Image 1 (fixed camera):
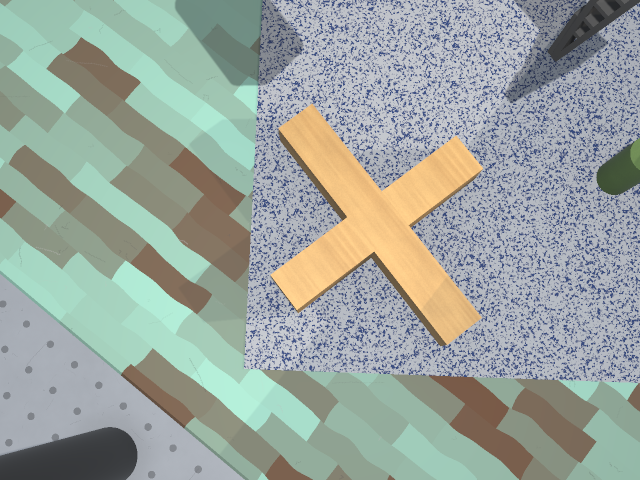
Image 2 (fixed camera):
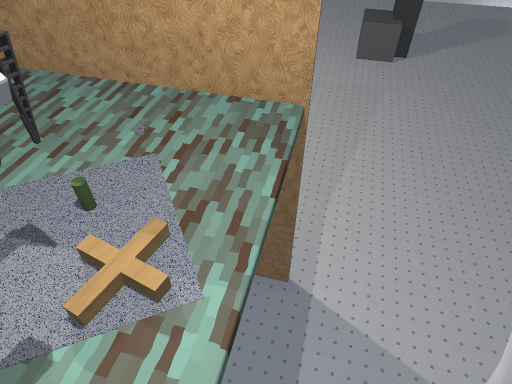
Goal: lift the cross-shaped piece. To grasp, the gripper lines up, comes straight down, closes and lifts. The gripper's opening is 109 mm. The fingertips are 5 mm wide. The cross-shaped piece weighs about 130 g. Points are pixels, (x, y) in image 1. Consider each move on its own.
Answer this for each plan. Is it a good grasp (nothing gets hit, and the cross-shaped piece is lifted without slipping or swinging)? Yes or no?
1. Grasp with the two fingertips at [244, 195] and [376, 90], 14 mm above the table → Yes
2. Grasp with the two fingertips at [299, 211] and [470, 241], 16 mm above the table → Yes
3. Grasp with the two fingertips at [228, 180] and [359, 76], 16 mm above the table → Yes
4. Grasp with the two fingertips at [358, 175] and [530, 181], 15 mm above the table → No
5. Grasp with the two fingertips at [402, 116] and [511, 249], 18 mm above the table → Yes
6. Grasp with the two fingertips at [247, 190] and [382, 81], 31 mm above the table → No
